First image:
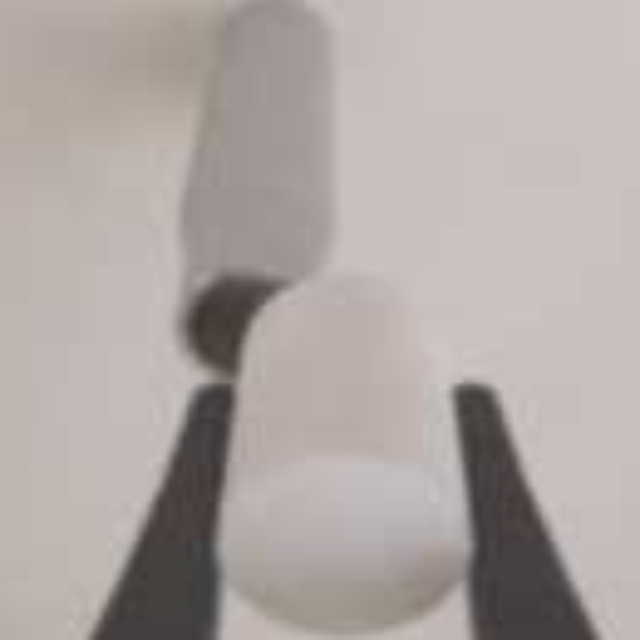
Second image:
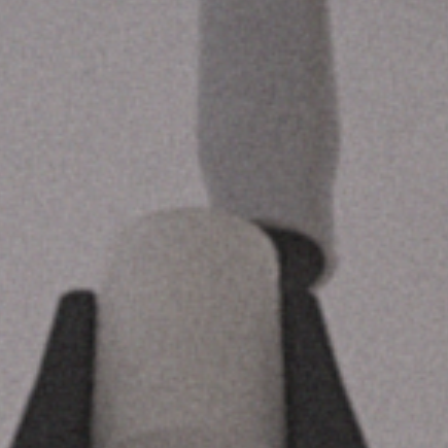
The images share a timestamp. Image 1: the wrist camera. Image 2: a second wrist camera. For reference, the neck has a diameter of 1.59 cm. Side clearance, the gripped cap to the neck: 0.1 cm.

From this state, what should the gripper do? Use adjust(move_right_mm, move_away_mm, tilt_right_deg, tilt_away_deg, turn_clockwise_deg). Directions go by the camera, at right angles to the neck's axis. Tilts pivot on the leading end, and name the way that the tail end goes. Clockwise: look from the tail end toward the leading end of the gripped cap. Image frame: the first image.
adjust(-10.3, -1.8, 1, 4, 0)
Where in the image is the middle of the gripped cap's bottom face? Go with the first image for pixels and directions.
(344, 359)
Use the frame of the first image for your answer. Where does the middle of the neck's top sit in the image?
(246, 330)
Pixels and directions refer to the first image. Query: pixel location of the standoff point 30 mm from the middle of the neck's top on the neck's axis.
(228, 539)
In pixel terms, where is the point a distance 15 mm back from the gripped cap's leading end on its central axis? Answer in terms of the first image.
(344, 448)
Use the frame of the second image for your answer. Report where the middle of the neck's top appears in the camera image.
(272, 264)
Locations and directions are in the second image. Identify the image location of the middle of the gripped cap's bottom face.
(188, 263)
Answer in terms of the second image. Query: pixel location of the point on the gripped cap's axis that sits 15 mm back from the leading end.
(188, 367)
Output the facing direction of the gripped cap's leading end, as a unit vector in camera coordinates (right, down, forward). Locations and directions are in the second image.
[0.00, -0.76, 0.65]
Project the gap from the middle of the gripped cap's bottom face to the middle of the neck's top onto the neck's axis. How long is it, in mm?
2.1 mm
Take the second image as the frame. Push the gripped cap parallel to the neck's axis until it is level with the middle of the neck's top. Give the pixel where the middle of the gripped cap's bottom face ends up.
(189, 250)
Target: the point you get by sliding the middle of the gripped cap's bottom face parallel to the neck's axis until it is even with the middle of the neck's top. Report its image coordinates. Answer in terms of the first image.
(344, 347)
